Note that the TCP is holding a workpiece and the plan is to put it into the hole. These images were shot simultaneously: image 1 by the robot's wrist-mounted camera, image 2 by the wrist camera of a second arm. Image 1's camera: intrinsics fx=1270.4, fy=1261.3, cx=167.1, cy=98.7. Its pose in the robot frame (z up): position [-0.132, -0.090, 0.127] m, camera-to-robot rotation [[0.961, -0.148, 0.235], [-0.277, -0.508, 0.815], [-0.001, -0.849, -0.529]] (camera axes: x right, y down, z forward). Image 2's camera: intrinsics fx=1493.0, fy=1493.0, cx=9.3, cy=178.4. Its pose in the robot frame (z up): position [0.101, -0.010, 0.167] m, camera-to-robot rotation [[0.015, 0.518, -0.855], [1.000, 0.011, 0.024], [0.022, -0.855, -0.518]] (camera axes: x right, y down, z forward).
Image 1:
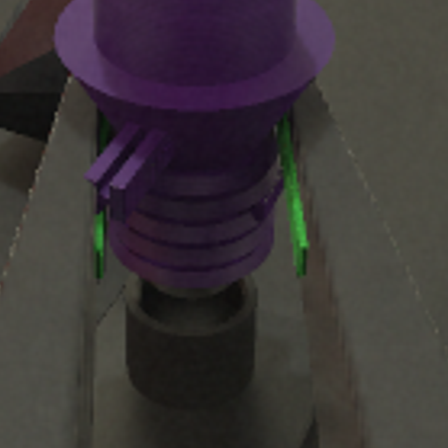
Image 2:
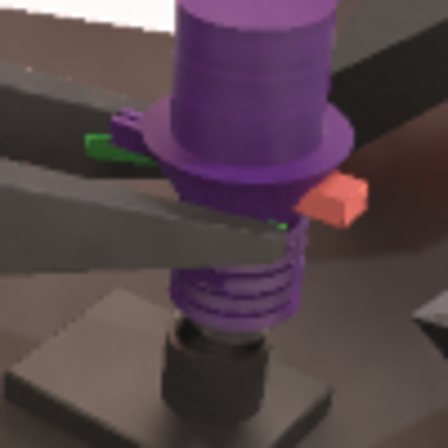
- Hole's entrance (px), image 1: [191, 290]
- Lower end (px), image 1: [190, 266]
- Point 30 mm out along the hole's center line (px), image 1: [193, 94]
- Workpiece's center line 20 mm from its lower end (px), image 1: [192, 142]
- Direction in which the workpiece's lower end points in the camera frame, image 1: [0.00, 0.83, 0.56]
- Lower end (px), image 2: [232, 322]
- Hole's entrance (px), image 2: [218, 331]
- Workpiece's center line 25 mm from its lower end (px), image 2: [241, 190]
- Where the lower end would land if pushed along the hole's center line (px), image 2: [230, 333]
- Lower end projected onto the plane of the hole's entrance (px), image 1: [190, 281]

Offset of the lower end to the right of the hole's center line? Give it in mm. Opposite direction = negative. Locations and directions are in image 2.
+2.0

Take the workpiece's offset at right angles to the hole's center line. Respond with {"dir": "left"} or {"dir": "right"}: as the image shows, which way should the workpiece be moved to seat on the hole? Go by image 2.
{"dir": "left"}

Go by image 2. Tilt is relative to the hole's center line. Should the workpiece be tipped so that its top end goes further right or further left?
right

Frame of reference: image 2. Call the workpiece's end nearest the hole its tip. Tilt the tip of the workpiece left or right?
Left

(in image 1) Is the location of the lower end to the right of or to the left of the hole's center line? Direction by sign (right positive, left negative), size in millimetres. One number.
-0.1
